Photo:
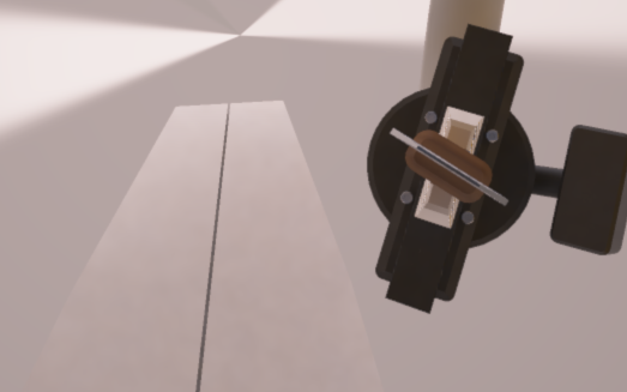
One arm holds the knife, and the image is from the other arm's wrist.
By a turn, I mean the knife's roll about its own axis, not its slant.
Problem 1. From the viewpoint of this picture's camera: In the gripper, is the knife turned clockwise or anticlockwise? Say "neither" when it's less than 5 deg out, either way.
Clockwise
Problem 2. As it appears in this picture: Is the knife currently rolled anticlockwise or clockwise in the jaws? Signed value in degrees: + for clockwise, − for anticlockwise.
15
